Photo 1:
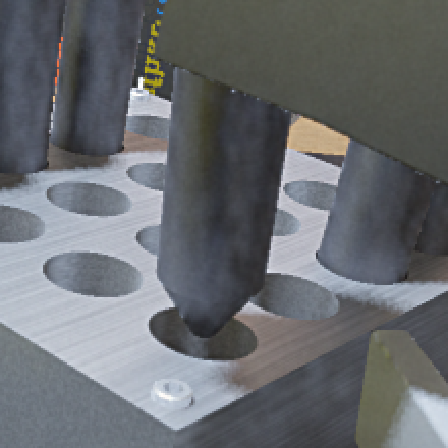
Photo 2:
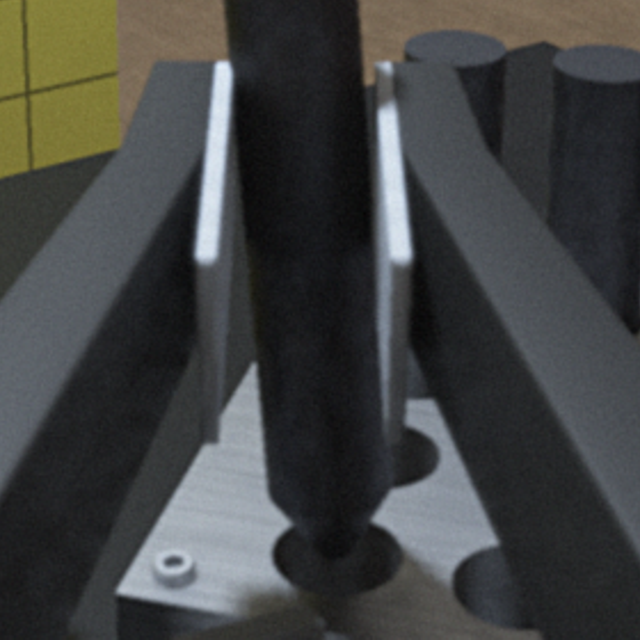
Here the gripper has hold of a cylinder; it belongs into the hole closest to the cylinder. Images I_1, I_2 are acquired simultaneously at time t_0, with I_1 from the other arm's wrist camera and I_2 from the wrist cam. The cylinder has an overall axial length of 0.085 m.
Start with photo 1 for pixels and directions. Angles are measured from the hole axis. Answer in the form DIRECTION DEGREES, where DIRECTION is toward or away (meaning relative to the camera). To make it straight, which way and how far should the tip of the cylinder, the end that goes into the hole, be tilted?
toward 3

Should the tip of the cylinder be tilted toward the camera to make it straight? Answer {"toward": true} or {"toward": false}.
{"toward": true}

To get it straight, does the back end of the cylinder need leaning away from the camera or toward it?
Away from the camera

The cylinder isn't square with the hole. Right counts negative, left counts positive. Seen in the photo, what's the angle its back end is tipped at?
5°

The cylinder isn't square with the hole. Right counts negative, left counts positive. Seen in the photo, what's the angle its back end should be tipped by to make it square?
-5°

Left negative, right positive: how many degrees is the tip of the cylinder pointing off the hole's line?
5°
